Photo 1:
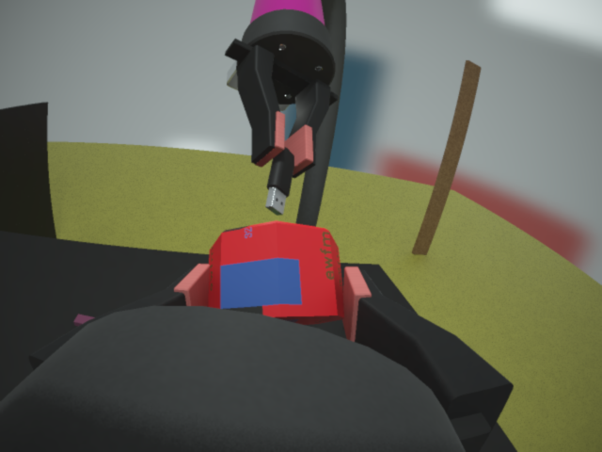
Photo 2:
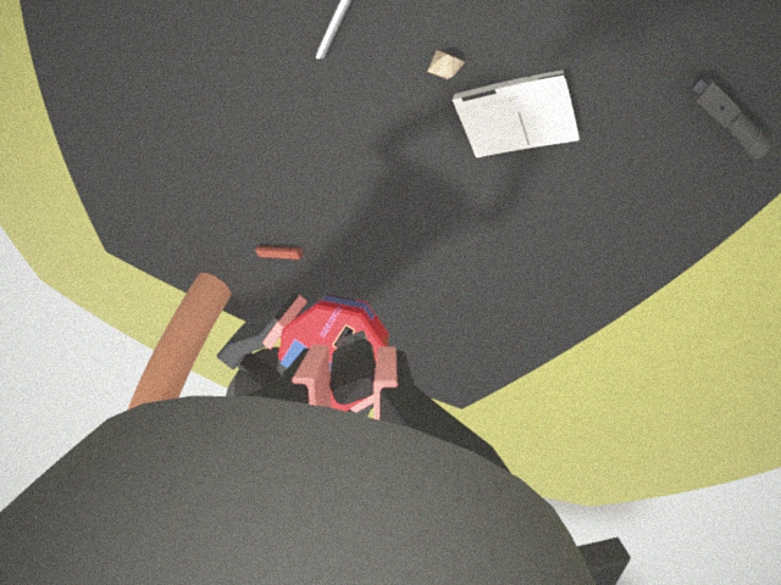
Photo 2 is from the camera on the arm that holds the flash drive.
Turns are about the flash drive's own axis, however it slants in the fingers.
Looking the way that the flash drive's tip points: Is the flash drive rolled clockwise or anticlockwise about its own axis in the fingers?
anticlockwise
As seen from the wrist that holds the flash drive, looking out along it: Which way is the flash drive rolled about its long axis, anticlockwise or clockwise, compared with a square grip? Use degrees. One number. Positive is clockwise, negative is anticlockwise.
-23
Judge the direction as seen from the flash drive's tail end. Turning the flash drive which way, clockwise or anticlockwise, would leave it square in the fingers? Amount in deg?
clockwise, 23°
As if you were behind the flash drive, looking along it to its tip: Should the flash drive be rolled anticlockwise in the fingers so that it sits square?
no
